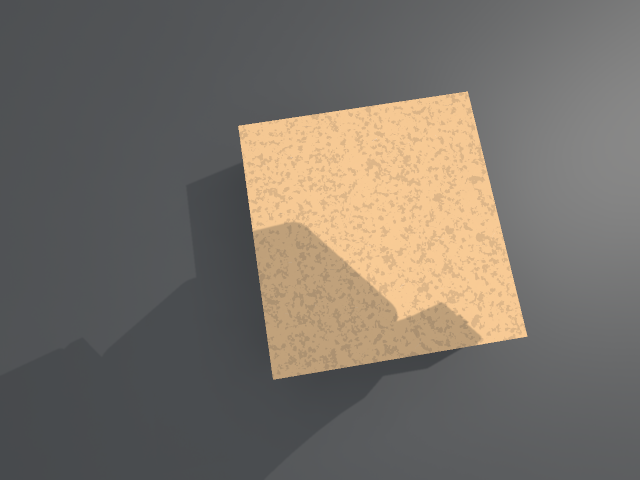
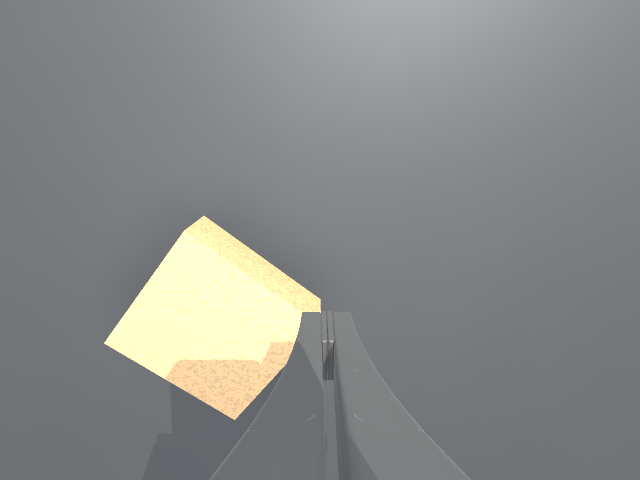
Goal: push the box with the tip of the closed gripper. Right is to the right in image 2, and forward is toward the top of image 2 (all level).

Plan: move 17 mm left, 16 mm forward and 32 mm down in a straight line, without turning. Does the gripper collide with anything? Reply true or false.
false
